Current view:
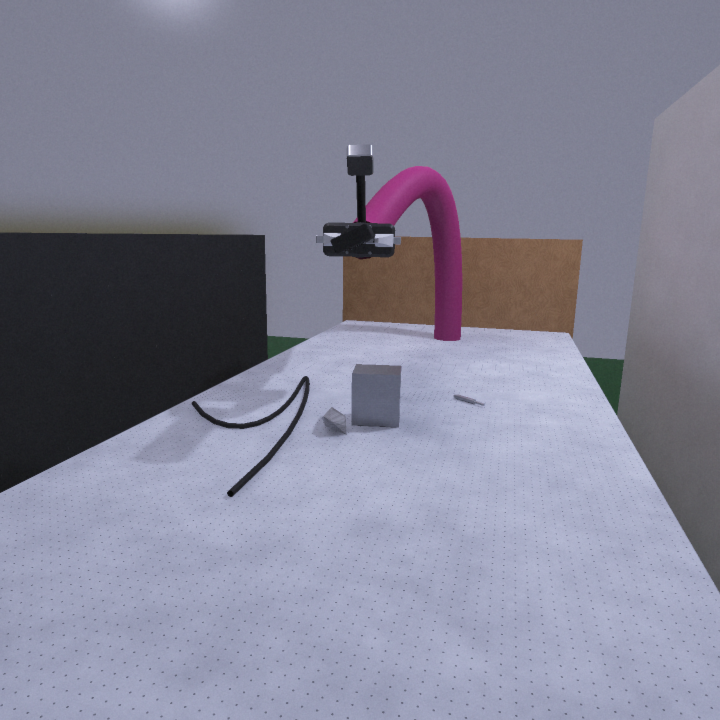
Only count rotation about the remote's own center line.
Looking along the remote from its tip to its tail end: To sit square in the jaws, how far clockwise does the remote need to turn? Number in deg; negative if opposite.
26
